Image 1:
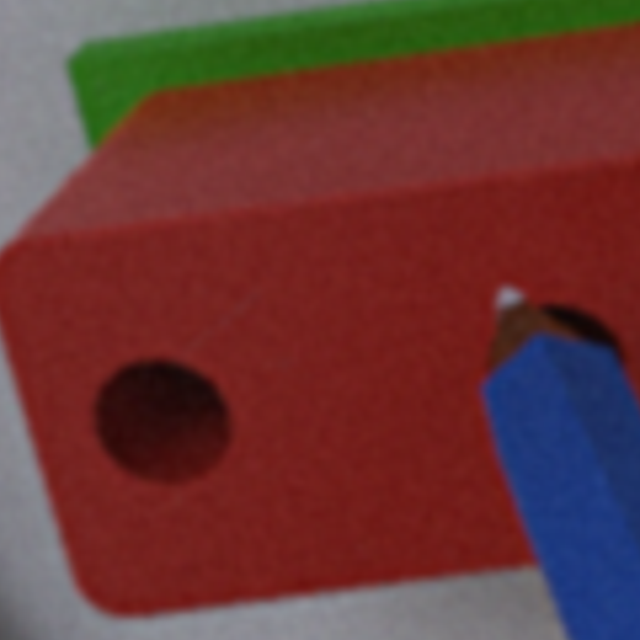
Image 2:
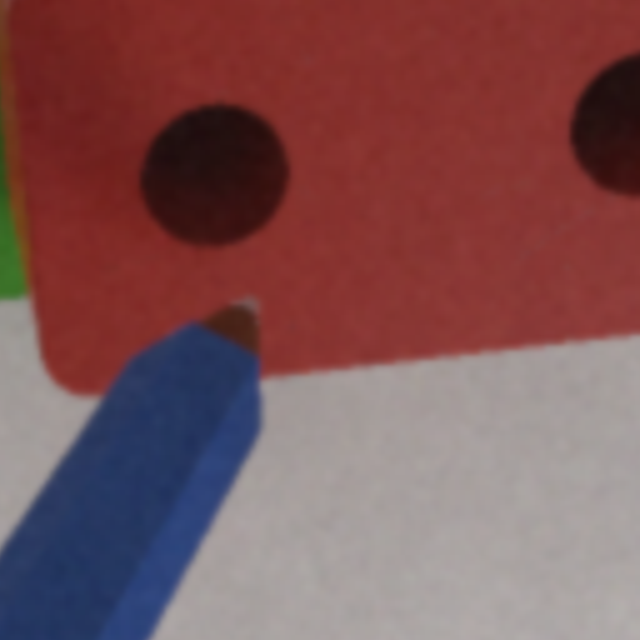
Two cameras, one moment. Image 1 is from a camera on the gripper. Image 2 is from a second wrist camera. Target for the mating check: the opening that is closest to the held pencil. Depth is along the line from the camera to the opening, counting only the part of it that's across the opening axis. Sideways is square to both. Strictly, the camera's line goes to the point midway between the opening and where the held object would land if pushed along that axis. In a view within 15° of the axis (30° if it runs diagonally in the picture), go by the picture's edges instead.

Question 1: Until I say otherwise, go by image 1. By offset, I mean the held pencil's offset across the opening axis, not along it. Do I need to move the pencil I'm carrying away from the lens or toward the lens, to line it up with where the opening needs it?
I need to move it away from the lens.
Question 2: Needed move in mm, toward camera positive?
-6.2 mm
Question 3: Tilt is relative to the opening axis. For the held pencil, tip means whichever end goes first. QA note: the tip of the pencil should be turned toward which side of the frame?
Right
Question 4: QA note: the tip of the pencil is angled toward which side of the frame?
Left
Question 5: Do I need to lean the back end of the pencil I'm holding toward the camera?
No.
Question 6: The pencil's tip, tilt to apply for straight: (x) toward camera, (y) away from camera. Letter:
x
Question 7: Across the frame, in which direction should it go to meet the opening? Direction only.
right
